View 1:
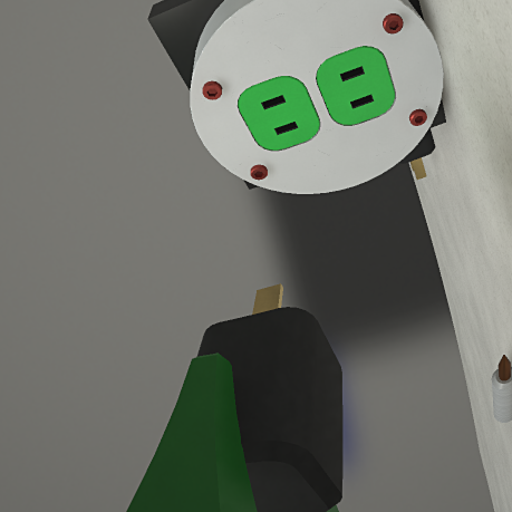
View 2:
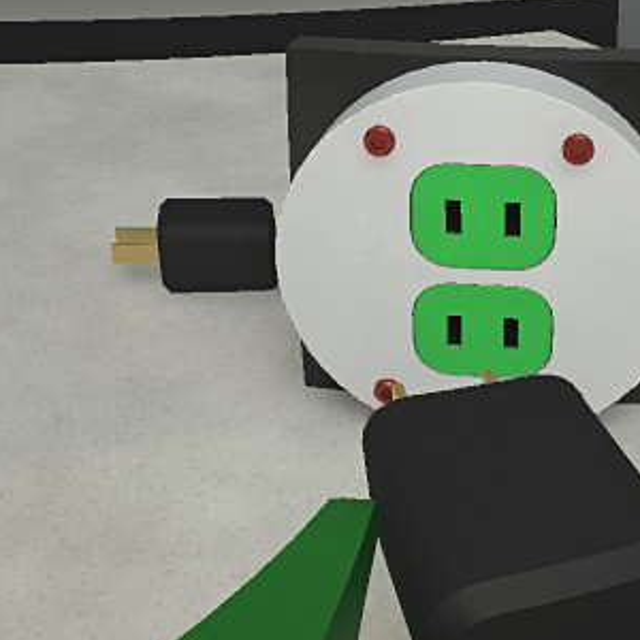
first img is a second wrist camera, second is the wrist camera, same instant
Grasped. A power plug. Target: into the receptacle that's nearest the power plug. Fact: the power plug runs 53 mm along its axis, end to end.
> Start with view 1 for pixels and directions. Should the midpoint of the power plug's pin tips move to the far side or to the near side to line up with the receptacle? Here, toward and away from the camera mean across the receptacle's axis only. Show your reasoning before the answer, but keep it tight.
View 1: tip at (280, 306), receptacle at (280, 115)
View 2: tip at (442, 393), receptacle at (482, 218)
Let g be the gap along the axis, d the offset away from view 1's camera, and s the offset to the right in view 1
s ≈ -4.9 mm
In view 1 it looks 47.1 mm out along the axis: 0.61 g + 0.8 d + 0.02 s = 47.1
In view 2 it looks -1.0 mm across the axis (right is positive): -0.99 d - 0.13 s = -1.0
Solving: g = 75.2 mm, d = 1.7 mm
Final answer: near side

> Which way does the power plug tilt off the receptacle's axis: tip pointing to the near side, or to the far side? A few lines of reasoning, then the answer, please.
If it were straight, the power plug would be seen about 60° from end-on
It's seen about 41° from end-on
Its tail end leans 60 - 41 = 19° to the near side, so its tip points to the far side
Final answer: far side

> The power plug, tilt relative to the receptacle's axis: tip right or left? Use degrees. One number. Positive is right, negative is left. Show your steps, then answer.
Tip at (280, 306)
50 mm back along its center line: (255, 482)
If it were straight, that would be at (291, 506)
The difference has a component of 30.2 px left
At about 5.49 px/mm, that's 30.2 / 5.49 = 5.5 mm
Its tail end leans asin(5.5 / 50) = 6° that way, so its tip points right
Final answer: +6

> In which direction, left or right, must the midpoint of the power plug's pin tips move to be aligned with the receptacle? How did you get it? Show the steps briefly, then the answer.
Tip at (280, 306), receptacle at (280, 115)
Gap along the axis ≈ 75.7 mm
Pushed straight in, it lands at (266, 120)
Its miss has a component of 13.7 px left
Scale that way ≈ 2.79 px/mm
Offset = 13.7 / 2.79 = 4.9 mm
Final answer: right

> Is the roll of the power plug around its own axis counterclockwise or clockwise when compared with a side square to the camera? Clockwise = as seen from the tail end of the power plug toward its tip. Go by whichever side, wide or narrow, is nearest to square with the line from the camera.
counterclockwise

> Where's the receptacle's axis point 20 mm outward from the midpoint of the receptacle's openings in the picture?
(284, 152)

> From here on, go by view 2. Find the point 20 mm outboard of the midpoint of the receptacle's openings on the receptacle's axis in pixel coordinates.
(475, 258)

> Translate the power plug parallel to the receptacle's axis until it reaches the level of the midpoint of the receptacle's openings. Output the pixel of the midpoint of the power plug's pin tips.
(481, 196)

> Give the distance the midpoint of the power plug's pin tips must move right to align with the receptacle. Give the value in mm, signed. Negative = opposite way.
+1.1

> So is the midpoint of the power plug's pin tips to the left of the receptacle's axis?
yes

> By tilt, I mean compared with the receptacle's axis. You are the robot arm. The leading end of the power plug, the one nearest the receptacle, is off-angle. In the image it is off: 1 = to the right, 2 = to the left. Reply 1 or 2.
2
